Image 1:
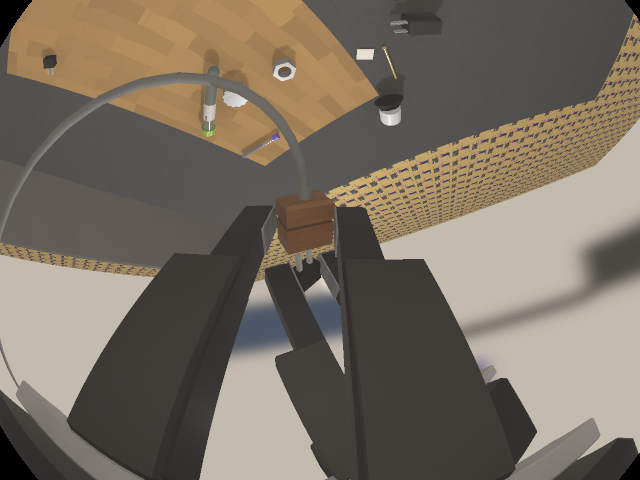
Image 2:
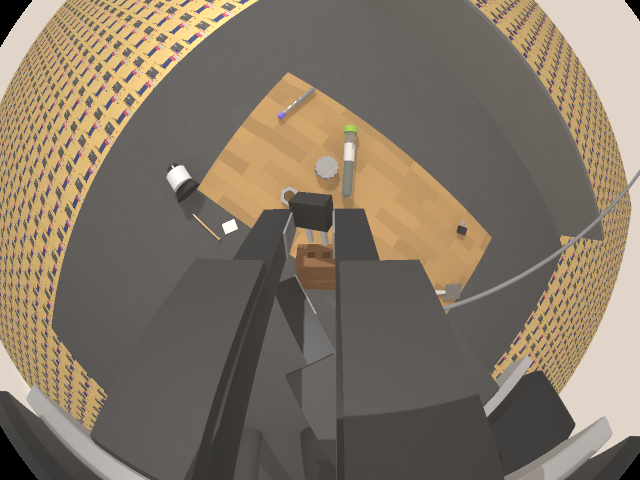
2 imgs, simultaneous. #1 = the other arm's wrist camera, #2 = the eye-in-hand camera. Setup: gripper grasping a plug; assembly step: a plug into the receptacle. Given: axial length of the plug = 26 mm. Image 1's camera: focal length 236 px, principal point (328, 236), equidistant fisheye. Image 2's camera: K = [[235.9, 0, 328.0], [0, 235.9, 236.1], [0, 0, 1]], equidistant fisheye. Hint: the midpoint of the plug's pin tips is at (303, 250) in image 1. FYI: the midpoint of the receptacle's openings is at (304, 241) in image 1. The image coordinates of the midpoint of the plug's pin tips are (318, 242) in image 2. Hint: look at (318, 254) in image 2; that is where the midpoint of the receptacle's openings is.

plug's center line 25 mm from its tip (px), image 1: (306, 281)
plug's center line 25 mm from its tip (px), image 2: (310, 199)
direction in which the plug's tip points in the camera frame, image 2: [0.12, 0.76, 0.64]
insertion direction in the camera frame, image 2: [0.02, 0.69, 0.72]
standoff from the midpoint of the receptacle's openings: 7 mm
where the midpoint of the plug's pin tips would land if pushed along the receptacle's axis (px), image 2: (318, 251)
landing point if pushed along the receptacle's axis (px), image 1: (303, 239)
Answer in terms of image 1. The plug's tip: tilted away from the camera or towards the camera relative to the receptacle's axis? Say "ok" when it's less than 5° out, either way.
towards
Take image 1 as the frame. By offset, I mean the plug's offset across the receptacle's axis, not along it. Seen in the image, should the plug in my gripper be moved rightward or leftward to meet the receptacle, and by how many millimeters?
Rightward, 1 mm
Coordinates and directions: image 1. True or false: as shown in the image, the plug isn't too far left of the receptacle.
False
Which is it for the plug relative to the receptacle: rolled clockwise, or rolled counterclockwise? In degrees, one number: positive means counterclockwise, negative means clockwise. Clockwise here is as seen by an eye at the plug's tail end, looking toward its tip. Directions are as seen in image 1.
-22
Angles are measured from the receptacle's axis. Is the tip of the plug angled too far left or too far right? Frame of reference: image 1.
Too far left
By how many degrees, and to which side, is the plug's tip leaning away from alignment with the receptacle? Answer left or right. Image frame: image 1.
3 degrees, left
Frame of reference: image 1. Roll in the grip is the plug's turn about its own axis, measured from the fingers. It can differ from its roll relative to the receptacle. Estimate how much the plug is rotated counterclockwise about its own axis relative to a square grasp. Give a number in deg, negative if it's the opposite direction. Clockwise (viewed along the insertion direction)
-22
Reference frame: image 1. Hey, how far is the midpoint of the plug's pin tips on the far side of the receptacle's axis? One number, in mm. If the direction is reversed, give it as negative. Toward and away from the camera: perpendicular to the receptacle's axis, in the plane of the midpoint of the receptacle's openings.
2
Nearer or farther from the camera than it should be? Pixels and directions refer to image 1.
farther
